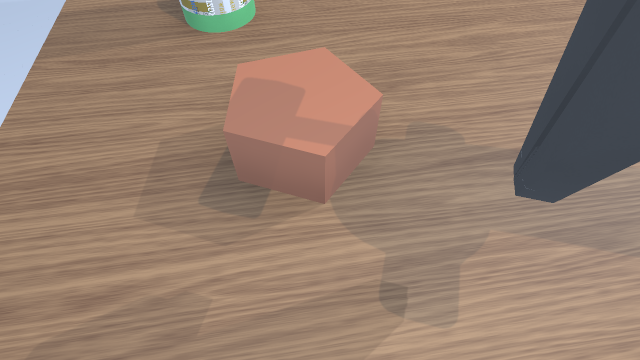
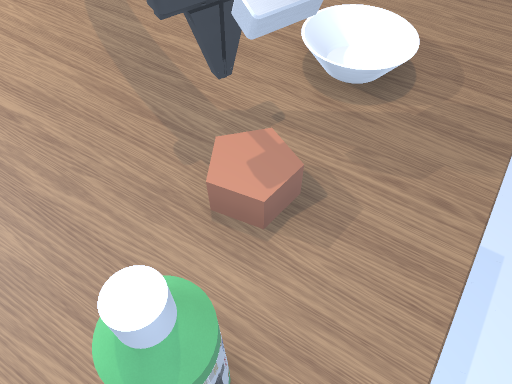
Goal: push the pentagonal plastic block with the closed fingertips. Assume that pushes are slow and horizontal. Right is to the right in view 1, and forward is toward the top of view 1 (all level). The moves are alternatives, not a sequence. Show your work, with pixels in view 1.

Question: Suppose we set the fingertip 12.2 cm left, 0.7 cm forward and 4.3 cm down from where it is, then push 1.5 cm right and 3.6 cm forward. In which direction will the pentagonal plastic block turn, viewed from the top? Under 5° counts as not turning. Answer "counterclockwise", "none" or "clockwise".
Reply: Center of mass: (300, 122)
Path: (253, 223) to (286, 167)
The line of the push goes through the center of mass.
That leaves almost no lever to turn it.
Answer: none

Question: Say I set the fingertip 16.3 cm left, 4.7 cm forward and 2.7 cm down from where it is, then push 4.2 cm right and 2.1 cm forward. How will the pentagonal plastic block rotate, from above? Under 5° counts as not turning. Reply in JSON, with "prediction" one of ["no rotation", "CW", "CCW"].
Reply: Center of mass: (300, 122)
Path: (182, 145) to (261, 118)
Looking along the push, its line passes 1.4 cm left of the center of mass.
Pushing on the left turns it clockwise.
Answer: {"prediction": "CW"}

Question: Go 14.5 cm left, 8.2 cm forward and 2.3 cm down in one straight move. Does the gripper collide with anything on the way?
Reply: Path of the gripper's tip: (531, 185) to (224, 96)
Height above the table: 4.7 cm to 2.4 cm
After 7.3 cm, a finger hits the pentagonal plastic block at (359, 118).
Answer: Yes.

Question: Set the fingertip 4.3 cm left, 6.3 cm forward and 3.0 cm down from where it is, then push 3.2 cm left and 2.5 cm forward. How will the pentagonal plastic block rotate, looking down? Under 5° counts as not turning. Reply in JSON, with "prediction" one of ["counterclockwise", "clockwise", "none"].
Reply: Center of mass: (300, 122)
Path: (395, 126) to (339, 97)
Looking along the push, its line passes 3.4 cm right of the center of mass.
Pushing on the right turns it counterclockwise.
Answer: {"prediction": "counterclockwise"}

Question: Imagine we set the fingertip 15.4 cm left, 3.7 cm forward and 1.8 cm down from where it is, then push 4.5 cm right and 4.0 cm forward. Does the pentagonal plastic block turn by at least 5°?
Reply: Center of mass: (300, 122)
Path: (190, 149) to (282, 96)
Looking along the push, its line passes 1.7 cm left of the center of mass.
Pushing on the left turns it clockwise.
Answer: Yes.

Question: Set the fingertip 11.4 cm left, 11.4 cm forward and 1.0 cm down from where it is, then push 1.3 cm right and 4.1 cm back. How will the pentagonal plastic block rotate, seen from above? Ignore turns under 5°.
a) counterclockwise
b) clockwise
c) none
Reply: Center of mass: (300, 122)
Path: (277, 46) to (295, 89)
Looking along the push, its line passes 0.1 cm left of the center of mass.
That leaves almost no lever to turn it.
Answer: c
